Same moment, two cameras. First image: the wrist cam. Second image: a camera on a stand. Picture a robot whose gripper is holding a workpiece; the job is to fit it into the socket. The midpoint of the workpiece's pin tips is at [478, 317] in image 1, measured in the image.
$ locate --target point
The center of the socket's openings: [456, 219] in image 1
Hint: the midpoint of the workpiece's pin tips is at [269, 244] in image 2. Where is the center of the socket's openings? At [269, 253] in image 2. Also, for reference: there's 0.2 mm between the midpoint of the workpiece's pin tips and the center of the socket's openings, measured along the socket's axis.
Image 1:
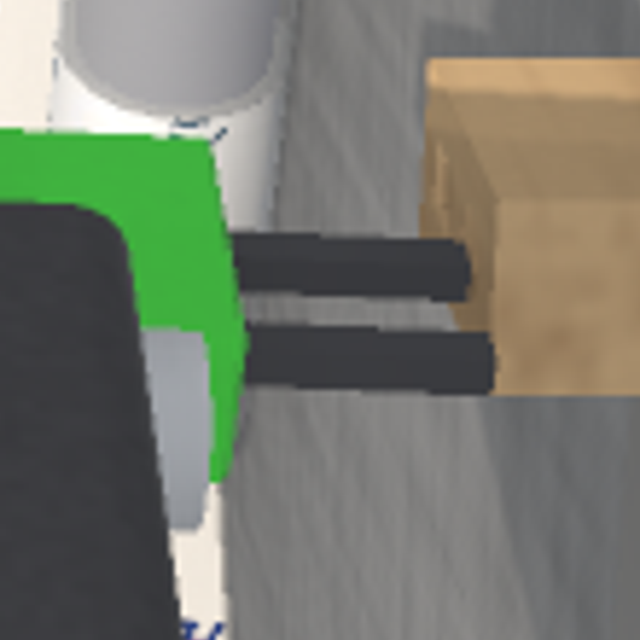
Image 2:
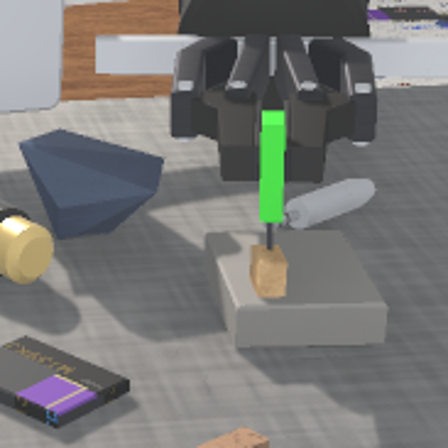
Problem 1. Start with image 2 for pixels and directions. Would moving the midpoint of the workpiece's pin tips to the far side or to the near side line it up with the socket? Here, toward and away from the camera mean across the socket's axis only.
near side
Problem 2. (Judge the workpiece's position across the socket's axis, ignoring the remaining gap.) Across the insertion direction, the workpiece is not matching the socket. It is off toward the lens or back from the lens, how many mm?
Back from the lens, 5.4 mm.
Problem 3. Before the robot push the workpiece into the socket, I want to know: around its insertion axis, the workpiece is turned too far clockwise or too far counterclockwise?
Too far clockwise
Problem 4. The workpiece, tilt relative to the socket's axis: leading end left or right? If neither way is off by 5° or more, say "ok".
ok
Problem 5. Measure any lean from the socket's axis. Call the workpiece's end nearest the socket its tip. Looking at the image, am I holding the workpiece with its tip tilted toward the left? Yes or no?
No
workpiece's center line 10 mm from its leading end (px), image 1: [190, 304]
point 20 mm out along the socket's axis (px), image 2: [273, 183]
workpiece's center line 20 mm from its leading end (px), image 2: [271, 176]
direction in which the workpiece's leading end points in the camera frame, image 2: [0.04, 0.92, 0.39]
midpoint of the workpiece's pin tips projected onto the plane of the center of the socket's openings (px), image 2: [269, 245]
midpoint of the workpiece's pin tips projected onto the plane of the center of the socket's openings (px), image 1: [485, 317]
